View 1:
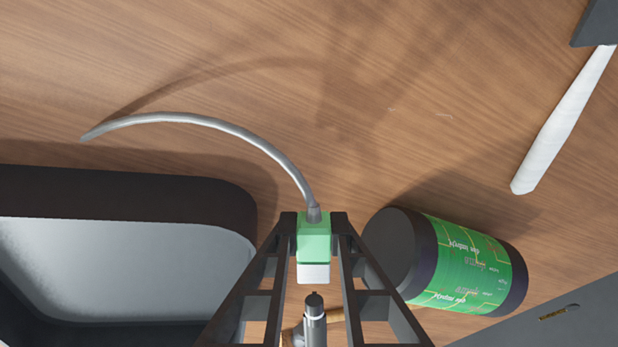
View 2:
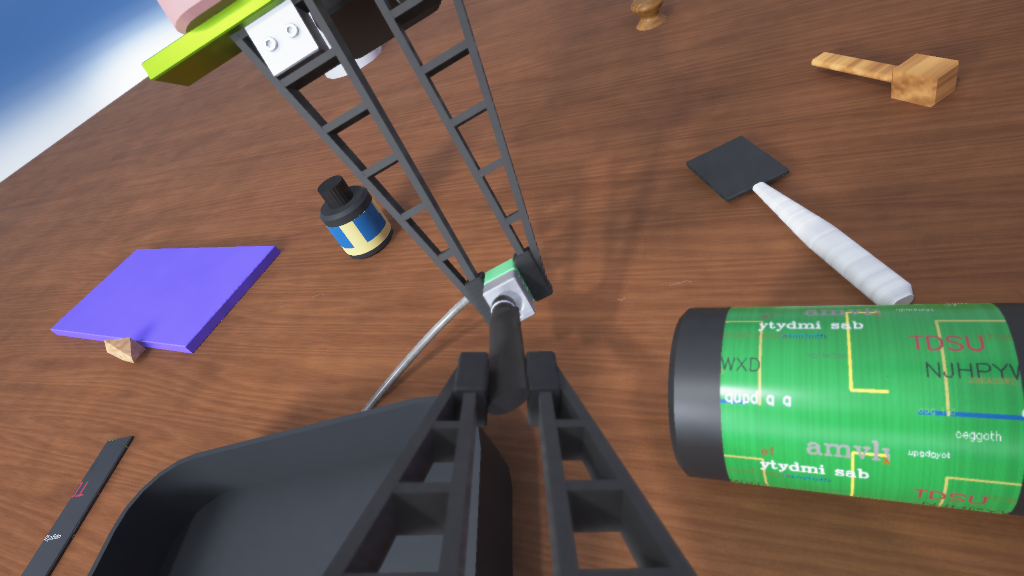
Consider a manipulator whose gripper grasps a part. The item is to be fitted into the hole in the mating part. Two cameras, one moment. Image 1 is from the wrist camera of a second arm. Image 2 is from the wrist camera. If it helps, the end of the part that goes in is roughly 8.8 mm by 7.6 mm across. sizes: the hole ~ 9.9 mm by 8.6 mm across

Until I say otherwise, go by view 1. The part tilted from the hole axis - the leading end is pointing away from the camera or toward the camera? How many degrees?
Away, 1.1 deg
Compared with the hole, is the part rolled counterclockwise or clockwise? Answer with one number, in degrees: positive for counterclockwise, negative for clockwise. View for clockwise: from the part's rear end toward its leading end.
1.3
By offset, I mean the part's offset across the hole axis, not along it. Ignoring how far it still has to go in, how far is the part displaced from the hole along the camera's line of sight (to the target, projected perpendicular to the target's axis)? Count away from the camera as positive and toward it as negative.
-4.1 mm
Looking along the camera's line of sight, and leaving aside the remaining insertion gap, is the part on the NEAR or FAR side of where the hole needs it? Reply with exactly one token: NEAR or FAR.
NEAR
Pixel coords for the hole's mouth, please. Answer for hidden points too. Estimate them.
(313, 270)
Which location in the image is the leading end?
(314, 299)
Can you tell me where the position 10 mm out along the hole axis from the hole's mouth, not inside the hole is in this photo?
(313, 289)
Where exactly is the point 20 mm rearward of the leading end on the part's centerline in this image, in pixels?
(315, 335)
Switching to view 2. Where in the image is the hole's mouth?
(509, 304)
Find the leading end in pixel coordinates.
(503, 306)
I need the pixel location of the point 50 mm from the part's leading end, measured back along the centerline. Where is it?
(507, 382)
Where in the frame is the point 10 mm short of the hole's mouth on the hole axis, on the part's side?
(509, 316)
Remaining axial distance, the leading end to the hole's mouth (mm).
11.3 mm
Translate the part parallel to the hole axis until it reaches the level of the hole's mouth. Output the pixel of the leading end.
(503, 293)
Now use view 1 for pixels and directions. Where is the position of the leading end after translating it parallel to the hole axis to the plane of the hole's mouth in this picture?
(314, 278)
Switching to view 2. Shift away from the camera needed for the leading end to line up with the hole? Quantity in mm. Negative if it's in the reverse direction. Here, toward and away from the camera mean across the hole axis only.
3.7
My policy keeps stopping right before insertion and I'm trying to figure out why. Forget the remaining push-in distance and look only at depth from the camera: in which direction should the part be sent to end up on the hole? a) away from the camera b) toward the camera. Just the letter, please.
a
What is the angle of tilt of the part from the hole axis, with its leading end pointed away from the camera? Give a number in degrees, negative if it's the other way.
1.8
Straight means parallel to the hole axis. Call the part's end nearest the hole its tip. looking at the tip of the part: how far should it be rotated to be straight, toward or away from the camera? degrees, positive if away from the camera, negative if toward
-1.8°
